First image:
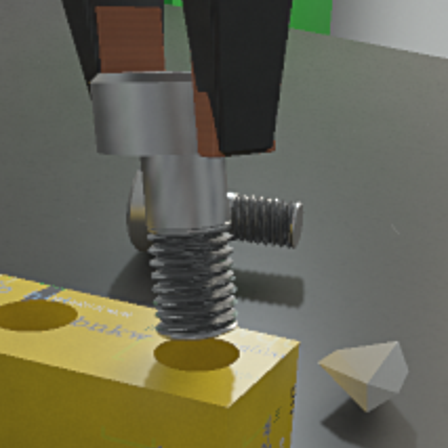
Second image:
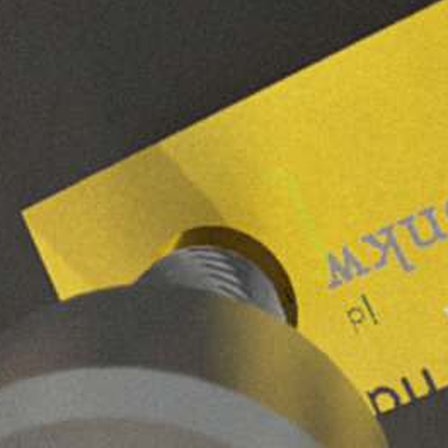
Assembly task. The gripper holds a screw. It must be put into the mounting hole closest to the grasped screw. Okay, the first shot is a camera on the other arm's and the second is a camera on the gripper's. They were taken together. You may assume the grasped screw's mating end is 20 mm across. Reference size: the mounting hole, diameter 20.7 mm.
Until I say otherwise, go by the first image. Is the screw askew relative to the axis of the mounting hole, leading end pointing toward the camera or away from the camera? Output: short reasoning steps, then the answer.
If it were straight, the screw would be seen about 65° from end-on
It's seen about 75° from end-on
Its tail end leans 75 - 65 = 10° away from the camera, so its leading end points toward the camera
Answer: Toward

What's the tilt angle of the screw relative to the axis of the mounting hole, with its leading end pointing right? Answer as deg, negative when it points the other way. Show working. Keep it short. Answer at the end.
Leading end at (198, 330)
50 mm back along its center line: (180, 128)
If it were straight, that would be at (208, 134)
The difference has a component of 27.9 px left
At about 4.48 px/mm, that's 27.9 / 4.48 = 6.2 mm
Its tail end leans asin(6.2 / 50) = 7° that way, so its leading end points right
Answer: 7

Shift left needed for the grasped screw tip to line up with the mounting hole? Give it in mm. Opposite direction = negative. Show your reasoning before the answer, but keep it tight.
Leading end at (198, 330), mounting hole at (197, 353)
Gap along the axis ≈ 6.2 mm
Pushed straight in, it lands at (197, 352)
Its miss has a component of 0.4 px left
Scale that way ≈ 4.2 px/mm
Offset = 0.4 / 4.2 = 0.1 mm
Answer: -0.1
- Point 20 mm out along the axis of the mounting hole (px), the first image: (201, 278)
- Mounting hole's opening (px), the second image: (217, 309)
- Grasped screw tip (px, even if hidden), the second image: (203, 326)
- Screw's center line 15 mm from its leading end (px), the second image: (192, 376)
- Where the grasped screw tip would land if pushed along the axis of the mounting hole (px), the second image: (218, 308)
